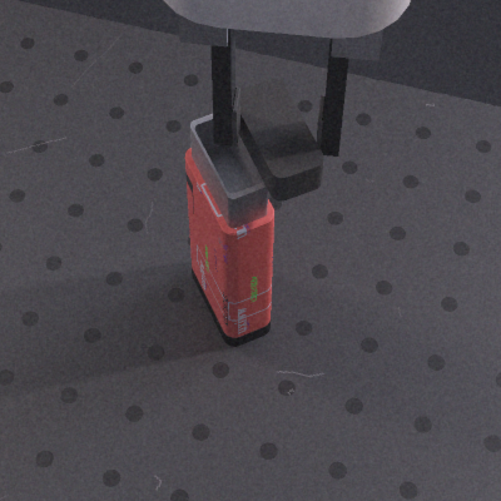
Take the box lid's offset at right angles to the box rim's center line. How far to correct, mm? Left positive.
20.5 mm

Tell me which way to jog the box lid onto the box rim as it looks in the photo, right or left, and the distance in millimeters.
Left, 20.5 millimeters

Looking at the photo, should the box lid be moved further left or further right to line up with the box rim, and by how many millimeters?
Further left, 20.5 mm

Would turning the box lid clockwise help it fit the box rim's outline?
No.

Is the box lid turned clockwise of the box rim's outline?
Yes.

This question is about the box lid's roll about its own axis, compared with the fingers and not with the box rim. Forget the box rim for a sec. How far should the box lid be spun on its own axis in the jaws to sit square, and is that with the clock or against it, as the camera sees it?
29.8 degrees with the clock

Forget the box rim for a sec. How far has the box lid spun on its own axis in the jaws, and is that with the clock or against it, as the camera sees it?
29.8 degrees against the clock
